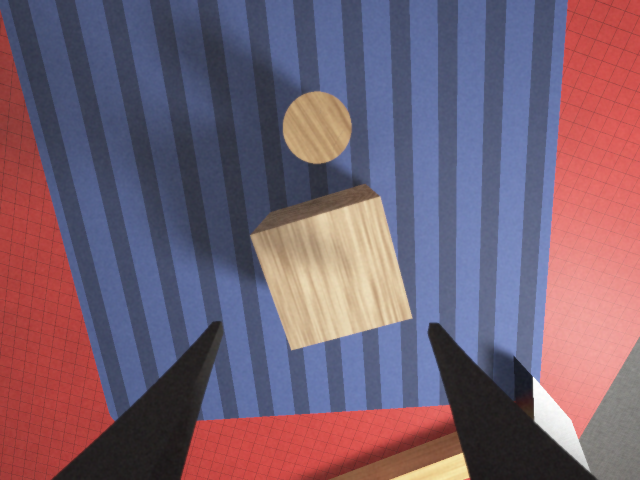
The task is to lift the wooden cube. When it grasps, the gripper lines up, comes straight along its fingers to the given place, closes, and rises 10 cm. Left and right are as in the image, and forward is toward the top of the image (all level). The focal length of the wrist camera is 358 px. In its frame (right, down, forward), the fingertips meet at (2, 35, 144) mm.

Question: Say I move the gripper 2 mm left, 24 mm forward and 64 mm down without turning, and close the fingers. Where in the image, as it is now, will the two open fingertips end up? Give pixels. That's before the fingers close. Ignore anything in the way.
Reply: (248, 233) and (396, 233)

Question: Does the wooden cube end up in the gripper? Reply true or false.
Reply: true

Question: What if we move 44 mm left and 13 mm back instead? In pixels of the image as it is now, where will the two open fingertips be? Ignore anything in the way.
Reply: (119, 354) and (318, 355)

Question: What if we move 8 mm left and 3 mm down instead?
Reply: (206, 322) and (407, 323)

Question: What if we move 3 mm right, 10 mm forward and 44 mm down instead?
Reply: (251, 267) and (412, 267)

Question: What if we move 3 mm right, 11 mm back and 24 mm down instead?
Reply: (243, 322) and (418, 323)

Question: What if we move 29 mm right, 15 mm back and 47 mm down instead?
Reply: (301, 309) and (455, 310)

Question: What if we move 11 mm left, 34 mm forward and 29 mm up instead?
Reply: (151, 271) and (426, 271)

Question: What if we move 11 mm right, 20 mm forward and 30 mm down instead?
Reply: (261, 257) and (437, 257)
